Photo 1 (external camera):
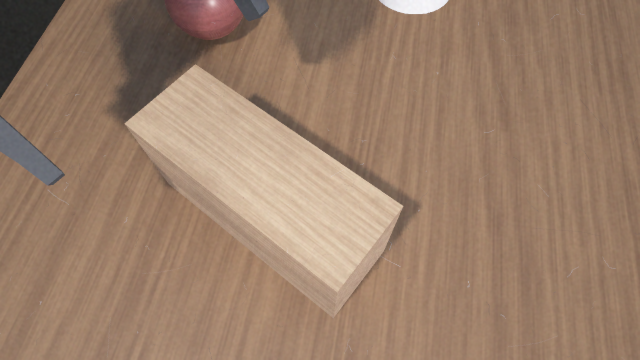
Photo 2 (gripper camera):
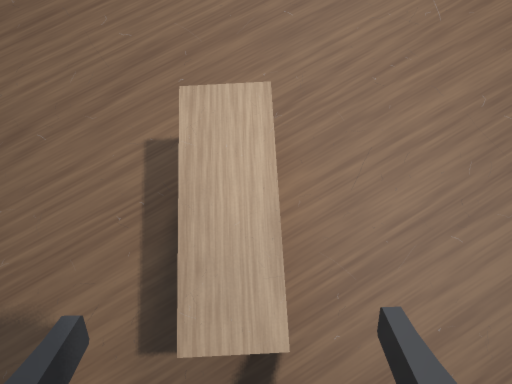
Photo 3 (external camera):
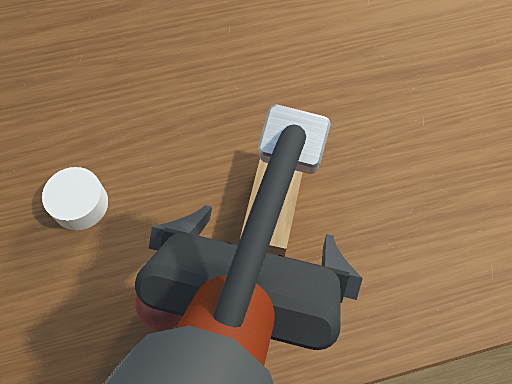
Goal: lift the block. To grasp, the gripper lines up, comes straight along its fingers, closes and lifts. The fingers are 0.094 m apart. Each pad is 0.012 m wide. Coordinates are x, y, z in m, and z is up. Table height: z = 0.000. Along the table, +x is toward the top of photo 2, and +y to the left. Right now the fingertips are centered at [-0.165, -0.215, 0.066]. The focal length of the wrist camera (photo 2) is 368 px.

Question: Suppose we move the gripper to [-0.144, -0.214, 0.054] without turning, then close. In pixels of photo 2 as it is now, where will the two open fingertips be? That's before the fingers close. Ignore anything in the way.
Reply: [105, 264] and [360, 257]

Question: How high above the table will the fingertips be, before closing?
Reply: 0.054 m

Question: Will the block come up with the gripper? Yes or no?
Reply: Yes

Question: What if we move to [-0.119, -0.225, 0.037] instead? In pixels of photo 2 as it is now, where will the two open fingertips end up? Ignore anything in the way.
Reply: [154, 210] and [372, 203]
